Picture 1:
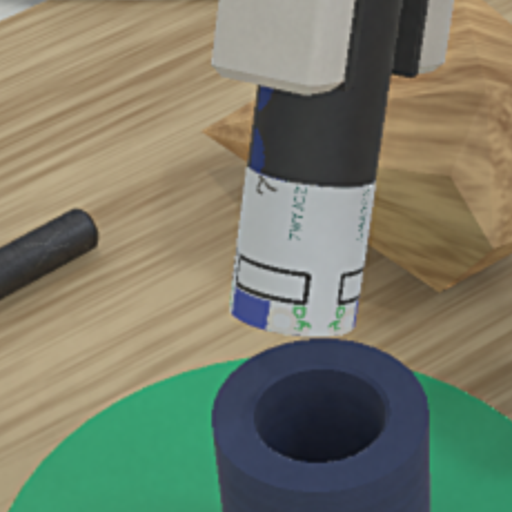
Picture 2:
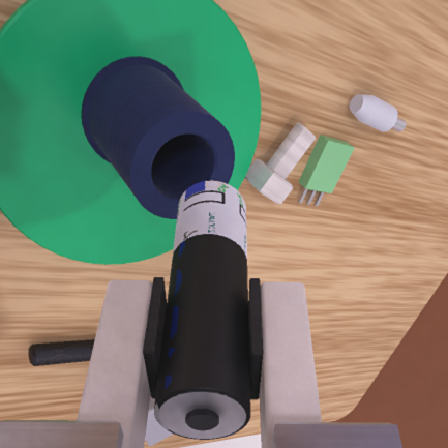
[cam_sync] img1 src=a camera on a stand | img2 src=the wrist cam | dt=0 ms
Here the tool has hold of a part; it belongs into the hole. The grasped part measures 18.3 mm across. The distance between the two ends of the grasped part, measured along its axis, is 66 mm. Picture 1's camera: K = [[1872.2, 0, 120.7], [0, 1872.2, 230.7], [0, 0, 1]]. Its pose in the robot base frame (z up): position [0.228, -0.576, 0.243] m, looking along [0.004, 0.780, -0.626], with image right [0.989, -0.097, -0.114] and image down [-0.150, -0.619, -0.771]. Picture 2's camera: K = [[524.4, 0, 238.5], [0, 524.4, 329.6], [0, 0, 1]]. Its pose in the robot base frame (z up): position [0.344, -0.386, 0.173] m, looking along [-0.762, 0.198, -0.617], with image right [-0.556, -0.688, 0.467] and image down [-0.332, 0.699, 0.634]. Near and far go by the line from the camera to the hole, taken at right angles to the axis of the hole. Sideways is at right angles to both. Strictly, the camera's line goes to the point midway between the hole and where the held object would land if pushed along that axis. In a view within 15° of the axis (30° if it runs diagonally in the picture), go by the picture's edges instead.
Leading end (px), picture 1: (291, 318)
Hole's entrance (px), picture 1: (319, 411)
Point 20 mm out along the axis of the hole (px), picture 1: (312, 311)
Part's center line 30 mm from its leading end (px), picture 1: (319, 115)
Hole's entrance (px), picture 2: (184, 168)
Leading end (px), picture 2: (212, 209)
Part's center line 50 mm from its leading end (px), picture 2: (205, 354)
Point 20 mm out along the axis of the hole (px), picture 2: (215, 202)
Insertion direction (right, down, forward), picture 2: [-0.47, -0.63, 0.62]
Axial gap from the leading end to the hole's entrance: 17.5 mm
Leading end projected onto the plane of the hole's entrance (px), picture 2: (186, 179)
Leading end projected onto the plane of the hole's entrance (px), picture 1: (298, 405)
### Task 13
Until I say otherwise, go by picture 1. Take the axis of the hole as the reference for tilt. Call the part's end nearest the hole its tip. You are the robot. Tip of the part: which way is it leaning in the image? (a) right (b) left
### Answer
b
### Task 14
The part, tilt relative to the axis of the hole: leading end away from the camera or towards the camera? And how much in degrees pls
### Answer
Towards, 25°
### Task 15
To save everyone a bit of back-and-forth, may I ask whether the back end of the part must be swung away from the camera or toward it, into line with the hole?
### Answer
Toward
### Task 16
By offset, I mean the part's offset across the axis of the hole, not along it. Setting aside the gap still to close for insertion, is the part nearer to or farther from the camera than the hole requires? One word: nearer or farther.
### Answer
farther
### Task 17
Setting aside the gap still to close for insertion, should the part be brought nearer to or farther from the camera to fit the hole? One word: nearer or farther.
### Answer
nearer
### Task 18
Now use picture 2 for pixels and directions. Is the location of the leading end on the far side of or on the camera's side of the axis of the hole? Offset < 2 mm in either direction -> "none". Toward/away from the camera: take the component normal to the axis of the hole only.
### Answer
Far side
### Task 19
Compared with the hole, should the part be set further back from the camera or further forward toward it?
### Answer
Further forward
